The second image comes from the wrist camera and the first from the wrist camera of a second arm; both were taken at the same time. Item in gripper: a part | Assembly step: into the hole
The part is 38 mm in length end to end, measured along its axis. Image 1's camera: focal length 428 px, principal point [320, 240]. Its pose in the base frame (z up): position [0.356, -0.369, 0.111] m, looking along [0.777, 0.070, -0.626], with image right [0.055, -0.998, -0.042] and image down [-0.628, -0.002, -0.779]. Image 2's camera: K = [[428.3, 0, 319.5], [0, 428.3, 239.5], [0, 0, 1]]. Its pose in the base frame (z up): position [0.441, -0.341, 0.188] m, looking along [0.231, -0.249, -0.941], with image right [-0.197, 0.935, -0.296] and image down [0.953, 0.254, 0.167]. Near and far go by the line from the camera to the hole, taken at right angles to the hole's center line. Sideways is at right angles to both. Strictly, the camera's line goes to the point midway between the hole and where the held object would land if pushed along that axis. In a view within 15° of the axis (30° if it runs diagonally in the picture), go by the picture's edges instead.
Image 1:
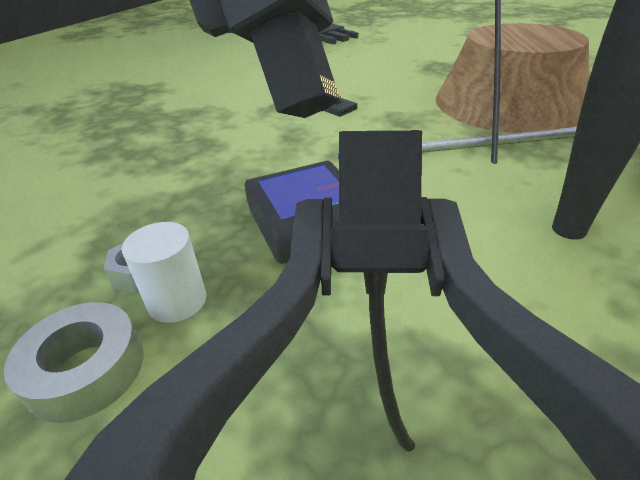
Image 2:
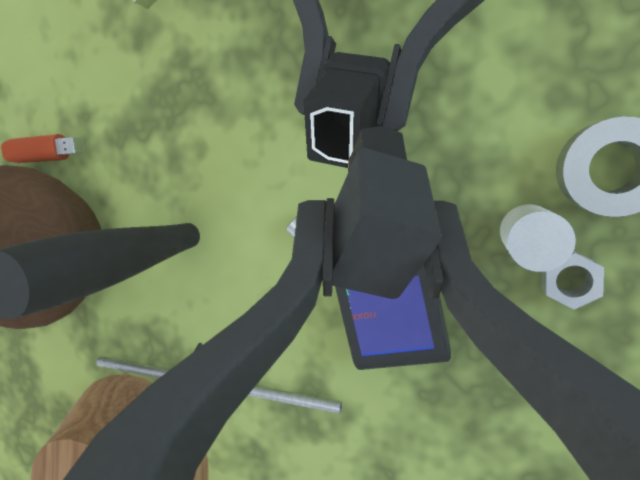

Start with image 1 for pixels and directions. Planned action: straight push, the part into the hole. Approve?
No. Swing the part's rear end 18 degrees right, pivoting on its tip. Twist it 18 degrees counterclockwise, as seen from its rear end. Shift the part 13.4 mm right and 2.3 mm away from the camera. Then guide it straight in.
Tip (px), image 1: [312, 107]
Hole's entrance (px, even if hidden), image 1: [376, 139]
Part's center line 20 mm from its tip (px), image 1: [280, 12]
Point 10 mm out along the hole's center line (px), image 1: [376, 91]
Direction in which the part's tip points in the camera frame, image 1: [0.32, 0.94, 0.07]
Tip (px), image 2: [372, 150]
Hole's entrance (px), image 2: [331, 135]
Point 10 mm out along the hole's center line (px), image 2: [318, 155]
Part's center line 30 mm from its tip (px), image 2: [379, 232]
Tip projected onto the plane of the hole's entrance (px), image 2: [379, 137]
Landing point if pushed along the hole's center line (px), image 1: [312, 138]

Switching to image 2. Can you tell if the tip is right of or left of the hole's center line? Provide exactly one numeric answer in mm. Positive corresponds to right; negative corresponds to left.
11.4

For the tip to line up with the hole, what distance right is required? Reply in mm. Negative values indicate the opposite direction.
-11.4
